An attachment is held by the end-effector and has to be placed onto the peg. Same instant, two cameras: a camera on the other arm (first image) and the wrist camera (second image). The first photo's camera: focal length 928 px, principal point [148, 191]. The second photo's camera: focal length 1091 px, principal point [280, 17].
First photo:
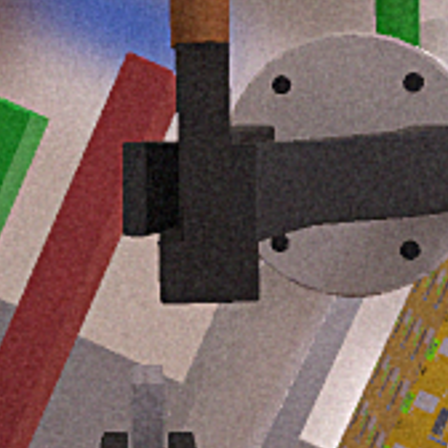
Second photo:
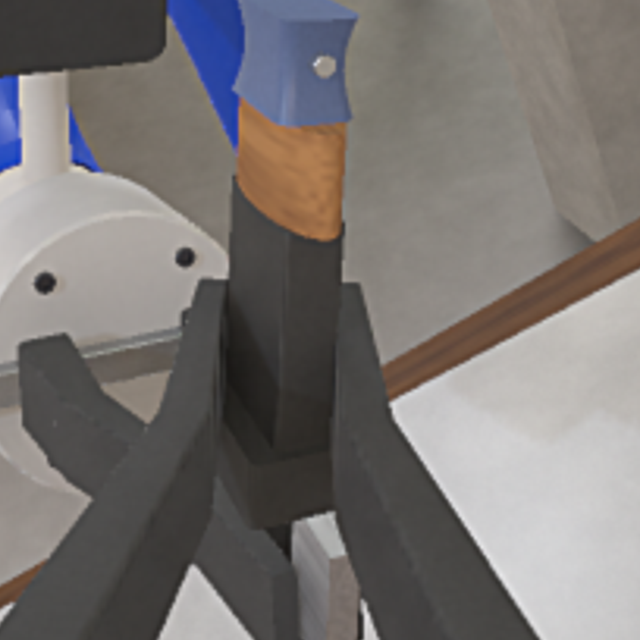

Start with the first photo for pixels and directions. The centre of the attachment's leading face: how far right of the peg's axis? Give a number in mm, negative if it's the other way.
9.6

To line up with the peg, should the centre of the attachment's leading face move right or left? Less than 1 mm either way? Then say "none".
Left

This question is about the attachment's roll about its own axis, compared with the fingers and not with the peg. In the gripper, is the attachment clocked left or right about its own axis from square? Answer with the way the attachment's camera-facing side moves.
Right

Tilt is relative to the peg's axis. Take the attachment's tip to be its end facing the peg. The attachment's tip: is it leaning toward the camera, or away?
away

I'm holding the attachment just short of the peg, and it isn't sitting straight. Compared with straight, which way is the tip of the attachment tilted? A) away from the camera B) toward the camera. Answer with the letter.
A
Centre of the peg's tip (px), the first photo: [148, 374]
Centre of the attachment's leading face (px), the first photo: [207, 288]
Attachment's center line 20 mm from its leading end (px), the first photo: [203, 166]
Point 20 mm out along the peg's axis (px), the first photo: [148, 250]
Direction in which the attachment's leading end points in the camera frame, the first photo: [0.04, 0.99, 0.09]
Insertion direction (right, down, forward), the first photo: [0.00, 1.00, 0.06]
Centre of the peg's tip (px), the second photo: [326, 525]
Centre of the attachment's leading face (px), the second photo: [272, 467]
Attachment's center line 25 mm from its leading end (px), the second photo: [280, 299]
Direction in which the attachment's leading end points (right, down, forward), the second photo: [-0.05, 0.97, 0.23]
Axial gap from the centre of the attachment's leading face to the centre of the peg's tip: 13.6 mm
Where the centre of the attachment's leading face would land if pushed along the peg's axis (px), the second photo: [269, 551]
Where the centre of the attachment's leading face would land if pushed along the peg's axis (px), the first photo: [207, 371]

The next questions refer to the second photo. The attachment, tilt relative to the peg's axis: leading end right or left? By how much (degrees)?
1 degree left
